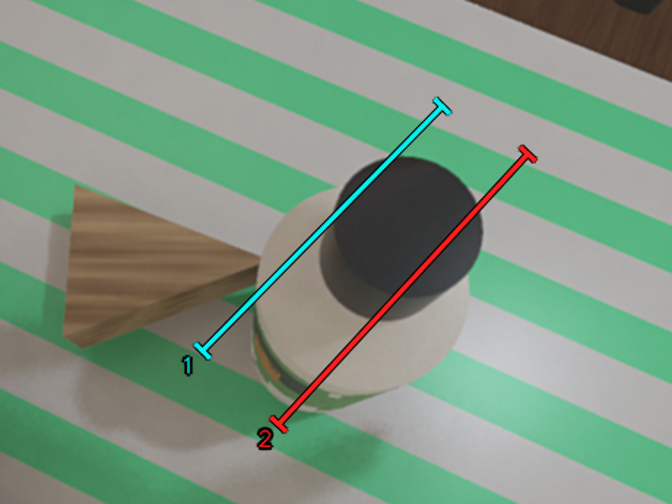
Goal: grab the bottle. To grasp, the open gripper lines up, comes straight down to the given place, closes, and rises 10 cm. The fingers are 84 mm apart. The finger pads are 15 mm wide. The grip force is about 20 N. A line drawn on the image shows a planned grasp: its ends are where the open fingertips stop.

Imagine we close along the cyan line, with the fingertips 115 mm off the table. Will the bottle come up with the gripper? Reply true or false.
false
